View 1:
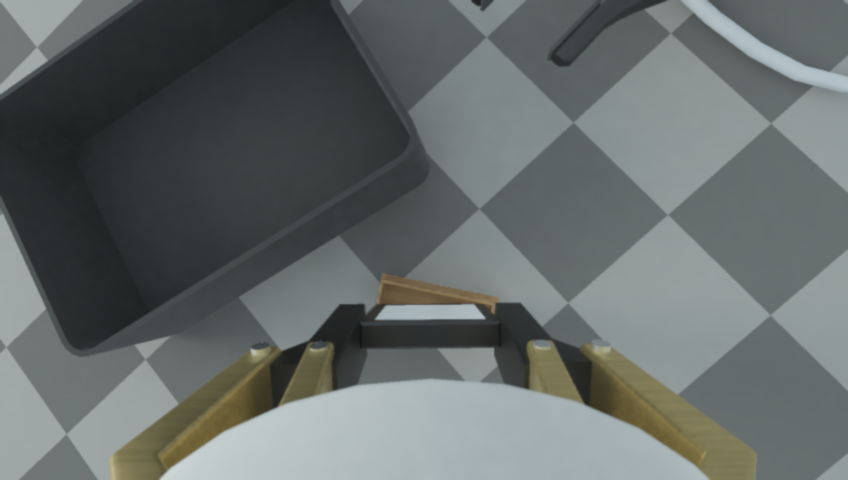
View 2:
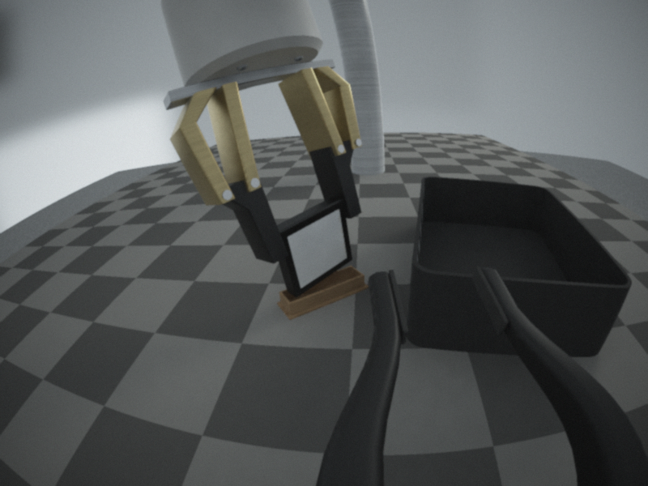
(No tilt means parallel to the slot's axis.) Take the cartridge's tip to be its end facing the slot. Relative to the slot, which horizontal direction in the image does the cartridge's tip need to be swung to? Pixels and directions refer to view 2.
Left
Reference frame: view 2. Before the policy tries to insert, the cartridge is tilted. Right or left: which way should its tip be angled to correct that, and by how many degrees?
Left, 6 degrees
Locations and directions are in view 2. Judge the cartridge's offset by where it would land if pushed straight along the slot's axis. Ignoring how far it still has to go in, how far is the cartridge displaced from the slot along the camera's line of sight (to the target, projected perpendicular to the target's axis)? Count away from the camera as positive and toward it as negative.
+3 mm
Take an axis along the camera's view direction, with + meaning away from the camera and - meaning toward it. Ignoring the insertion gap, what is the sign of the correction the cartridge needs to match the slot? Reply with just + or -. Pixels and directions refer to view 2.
-
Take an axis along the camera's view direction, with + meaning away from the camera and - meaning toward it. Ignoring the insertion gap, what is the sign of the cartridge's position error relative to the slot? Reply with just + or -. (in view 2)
+
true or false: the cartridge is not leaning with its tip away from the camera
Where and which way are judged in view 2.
false
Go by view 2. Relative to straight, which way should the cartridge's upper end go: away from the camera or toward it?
Its upper end should go away from the camera.
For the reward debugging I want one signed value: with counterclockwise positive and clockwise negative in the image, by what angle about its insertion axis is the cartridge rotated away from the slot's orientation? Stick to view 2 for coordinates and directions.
12°
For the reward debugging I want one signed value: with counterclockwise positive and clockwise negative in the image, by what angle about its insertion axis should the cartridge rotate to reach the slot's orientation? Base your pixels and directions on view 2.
-12°
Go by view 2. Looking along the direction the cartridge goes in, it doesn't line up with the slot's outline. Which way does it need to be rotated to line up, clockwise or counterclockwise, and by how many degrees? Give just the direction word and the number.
clockwise 12
